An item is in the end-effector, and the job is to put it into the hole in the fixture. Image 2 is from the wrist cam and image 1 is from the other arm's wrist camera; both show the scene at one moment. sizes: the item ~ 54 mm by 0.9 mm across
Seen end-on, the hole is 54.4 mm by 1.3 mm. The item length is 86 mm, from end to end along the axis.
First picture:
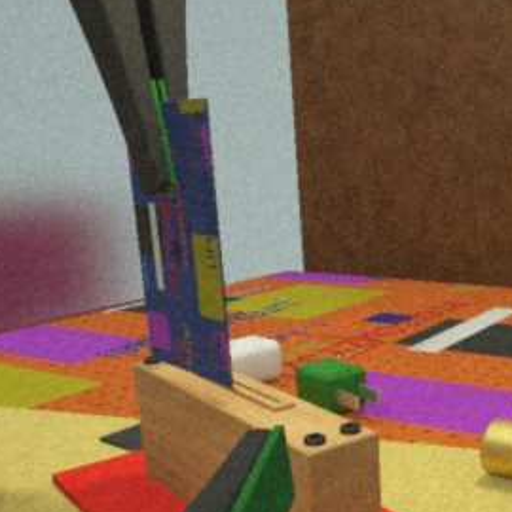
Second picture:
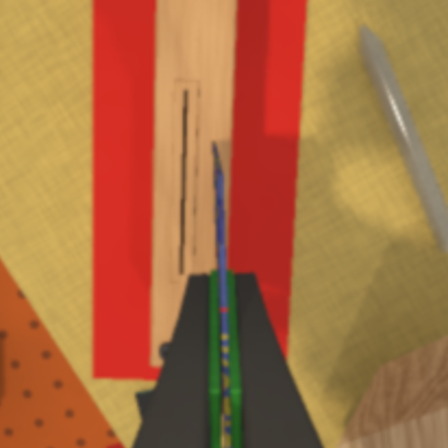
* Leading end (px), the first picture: (190, 372)
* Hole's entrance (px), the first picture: (237, 383)
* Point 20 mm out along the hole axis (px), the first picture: (232, 324)
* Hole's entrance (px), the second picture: (183, 184)
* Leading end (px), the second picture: (216, 233)
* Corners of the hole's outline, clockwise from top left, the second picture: (183, 93), (188, 93), (183, 271), (179, 271)
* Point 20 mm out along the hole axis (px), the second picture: (180, 194)
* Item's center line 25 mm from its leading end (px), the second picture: (218, 255)
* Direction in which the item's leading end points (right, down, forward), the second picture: [0.02, -0.16, 0.99]
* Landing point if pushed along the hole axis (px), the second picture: (216, 231)
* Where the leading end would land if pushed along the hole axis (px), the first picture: (190, 381)

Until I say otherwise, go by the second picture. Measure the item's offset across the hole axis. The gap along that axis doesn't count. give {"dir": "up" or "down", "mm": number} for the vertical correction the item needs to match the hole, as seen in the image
{"dir": "up", "mm": 14}

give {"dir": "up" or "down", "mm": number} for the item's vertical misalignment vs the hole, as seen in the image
{"dir": "down", "mm": 14}

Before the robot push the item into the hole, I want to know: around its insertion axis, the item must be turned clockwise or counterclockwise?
Clockwise

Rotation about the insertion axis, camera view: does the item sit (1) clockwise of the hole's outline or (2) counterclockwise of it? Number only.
2

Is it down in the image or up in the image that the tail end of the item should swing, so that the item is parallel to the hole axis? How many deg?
0°
